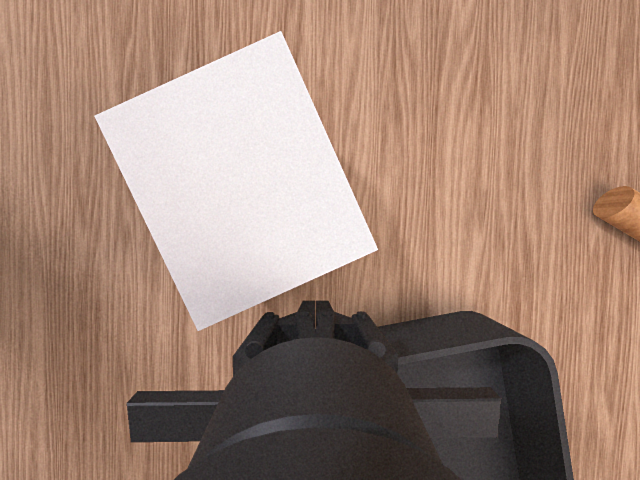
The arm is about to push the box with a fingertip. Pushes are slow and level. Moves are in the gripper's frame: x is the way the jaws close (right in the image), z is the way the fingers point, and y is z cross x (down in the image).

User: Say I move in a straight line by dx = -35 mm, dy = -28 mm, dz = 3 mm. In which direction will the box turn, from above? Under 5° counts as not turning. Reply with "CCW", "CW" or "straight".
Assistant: CW

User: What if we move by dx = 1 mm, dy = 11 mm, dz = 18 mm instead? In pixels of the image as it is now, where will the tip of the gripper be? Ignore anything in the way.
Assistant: (317, 324)

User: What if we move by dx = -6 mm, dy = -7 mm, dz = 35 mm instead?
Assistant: (306, 286)
